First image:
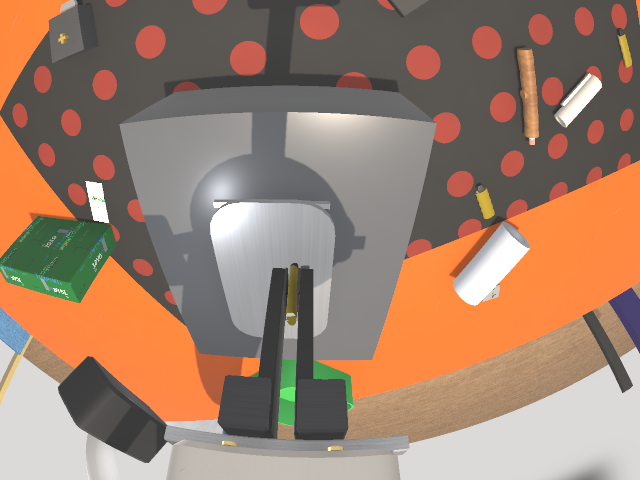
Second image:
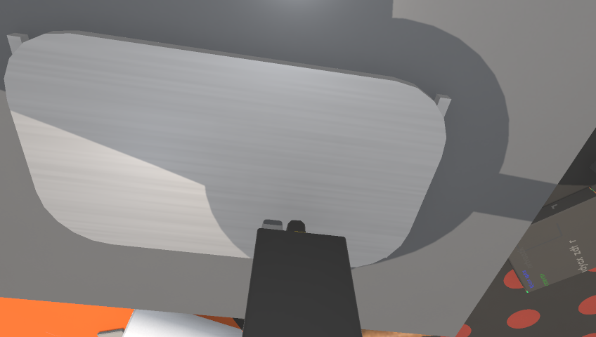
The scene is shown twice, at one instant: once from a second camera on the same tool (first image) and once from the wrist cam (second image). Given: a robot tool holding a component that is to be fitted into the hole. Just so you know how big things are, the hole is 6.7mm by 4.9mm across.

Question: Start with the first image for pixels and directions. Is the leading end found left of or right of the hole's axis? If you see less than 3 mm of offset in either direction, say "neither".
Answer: left
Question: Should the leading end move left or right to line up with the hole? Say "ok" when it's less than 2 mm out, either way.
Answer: right
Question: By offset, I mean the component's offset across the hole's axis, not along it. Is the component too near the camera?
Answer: Yes
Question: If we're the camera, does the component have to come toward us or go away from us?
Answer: away from us
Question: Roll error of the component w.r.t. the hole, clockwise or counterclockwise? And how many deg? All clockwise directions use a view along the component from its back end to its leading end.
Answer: counterclockwise, 4°
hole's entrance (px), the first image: (305, 269)
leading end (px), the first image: (294, 265)
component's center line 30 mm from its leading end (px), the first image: (291, 308)
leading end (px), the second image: (296, 223)
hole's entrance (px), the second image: (272, 226)
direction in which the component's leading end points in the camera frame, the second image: [0.00, -0.53, 0.85]
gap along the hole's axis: 4 mm
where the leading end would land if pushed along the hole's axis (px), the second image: (296, 215)
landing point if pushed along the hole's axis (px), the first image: (295, 260)
